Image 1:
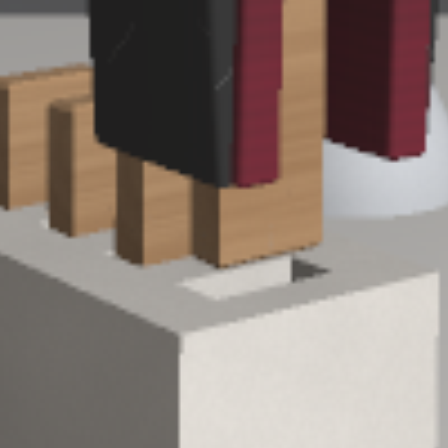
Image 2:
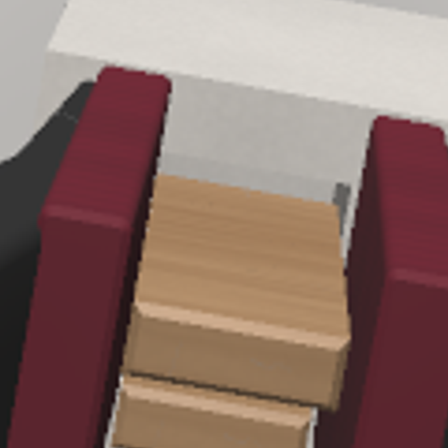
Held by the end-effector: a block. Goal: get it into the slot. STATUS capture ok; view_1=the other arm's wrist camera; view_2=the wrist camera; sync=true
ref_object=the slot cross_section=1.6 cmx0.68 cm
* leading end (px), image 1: (256, 253)
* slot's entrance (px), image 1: (254, 277)
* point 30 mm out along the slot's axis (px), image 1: (257, 3)
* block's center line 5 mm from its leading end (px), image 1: (256, 208)
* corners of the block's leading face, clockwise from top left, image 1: (198, 260), (291, 238), (314, 247), (220, 269)
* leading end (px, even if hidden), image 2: (241, 217)
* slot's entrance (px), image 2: (244, 208)
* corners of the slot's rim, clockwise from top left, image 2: (152, 149), (351, 185), (336, 267), (138, 231)
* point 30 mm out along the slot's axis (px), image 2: (237, 336)
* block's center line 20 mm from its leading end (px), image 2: (237, 300)
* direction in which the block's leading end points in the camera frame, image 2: [0.02, -0.12, 0.99]
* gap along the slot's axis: 2.6 mm
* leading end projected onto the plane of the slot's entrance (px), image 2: (242, 208)
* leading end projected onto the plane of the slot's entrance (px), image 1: (256, 277)
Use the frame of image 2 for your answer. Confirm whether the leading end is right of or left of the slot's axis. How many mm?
0.2 mm left
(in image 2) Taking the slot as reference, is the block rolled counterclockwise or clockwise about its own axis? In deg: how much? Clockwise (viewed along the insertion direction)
0 deg
